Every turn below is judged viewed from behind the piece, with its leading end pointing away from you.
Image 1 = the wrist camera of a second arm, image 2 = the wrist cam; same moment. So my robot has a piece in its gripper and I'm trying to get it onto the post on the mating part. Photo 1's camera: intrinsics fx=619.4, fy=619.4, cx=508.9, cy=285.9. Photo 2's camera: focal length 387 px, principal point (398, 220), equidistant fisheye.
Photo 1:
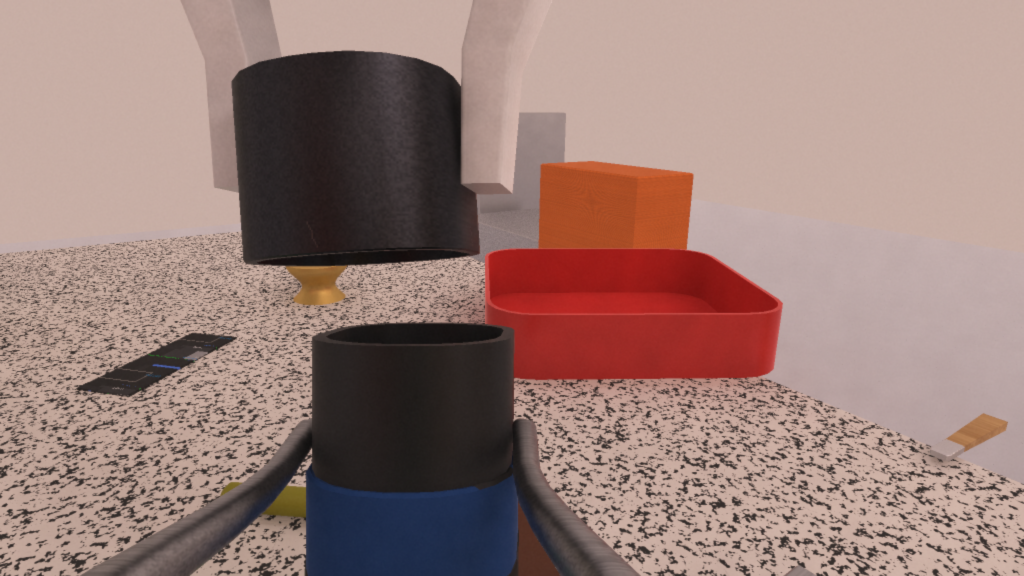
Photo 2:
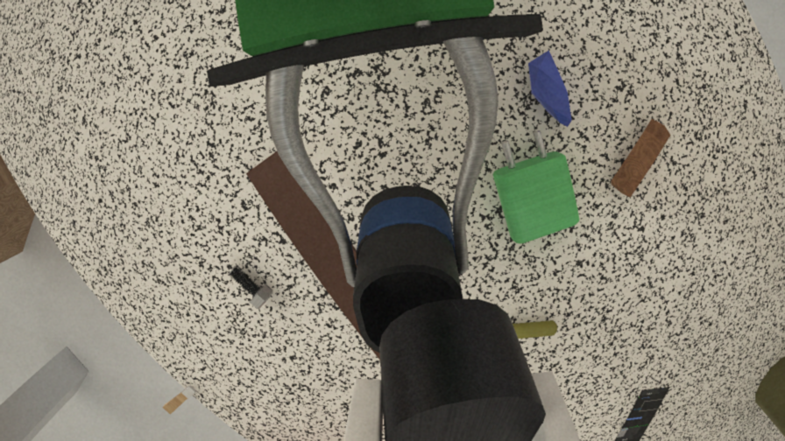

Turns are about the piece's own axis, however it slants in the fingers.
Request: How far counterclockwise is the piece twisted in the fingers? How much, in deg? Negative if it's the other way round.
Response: 0
